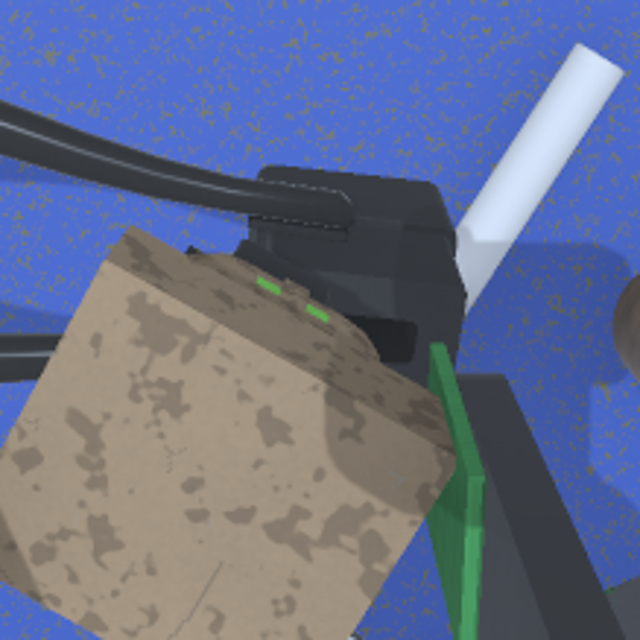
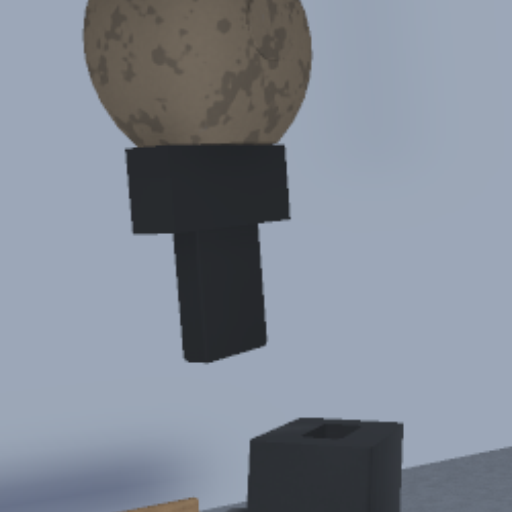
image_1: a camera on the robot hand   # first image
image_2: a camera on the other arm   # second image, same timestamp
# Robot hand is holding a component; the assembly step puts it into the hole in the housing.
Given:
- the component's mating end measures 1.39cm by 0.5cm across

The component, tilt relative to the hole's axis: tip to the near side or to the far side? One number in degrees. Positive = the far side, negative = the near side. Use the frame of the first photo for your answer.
7
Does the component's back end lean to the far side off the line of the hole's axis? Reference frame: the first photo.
No
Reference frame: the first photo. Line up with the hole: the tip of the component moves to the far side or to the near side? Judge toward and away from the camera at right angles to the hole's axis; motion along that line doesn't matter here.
Far side
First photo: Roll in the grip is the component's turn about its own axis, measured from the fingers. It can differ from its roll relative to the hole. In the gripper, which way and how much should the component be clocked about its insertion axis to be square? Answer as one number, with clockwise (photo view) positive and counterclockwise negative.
-28°
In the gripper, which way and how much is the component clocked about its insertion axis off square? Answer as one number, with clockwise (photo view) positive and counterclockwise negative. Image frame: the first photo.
28°
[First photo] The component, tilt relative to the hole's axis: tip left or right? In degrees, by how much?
7 degrees right
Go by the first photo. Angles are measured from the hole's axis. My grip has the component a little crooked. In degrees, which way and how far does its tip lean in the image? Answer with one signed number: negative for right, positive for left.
-7°
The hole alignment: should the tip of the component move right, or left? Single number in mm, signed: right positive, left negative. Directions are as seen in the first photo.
10.2
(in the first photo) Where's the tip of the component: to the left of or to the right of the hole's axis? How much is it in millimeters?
10.2 mm left
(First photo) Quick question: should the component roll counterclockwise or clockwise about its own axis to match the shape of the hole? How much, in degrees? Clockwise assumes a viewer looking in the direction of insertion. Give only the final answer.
21 degrees counterclockwise
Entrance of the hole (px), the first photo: [362, 338]
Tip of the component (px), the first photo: [279, 276]
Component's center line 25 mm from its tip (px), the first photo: [257, 335]
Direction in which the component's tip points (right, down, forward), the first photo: [0.14, -0.21, 0.97]
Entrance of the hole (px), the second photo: [332, 431]
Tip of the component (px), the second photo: [227, 353]
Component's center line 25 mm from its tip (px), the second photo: [214, 191]
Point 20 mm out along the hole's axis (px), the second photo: [338, 311]
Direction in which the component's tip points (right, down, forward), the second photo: [0.06, 0.99, 0.09]
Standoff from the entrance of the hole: 13.2 mm
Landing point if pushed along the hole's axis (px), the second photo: [222, 439]
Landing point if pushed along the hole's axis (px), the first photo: [275, 240]
